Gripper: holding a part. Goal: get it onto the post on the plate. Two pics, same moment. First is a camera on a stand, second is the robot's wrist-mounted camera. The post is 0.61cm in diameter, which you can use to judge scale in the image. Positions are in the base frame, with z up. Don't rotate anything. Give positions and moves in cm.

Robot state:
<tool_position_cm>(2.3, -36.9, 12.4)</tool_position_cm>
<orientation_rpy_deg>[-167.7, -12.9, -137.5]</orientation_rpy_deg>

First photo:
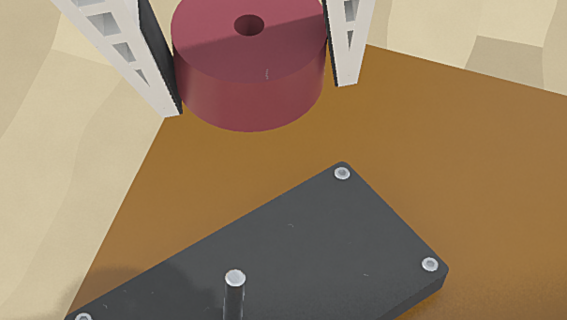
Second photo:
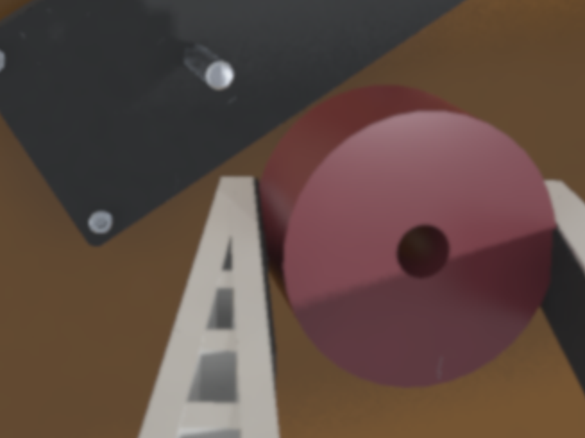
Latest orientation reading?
[-167.7, -12.9, -137.5]
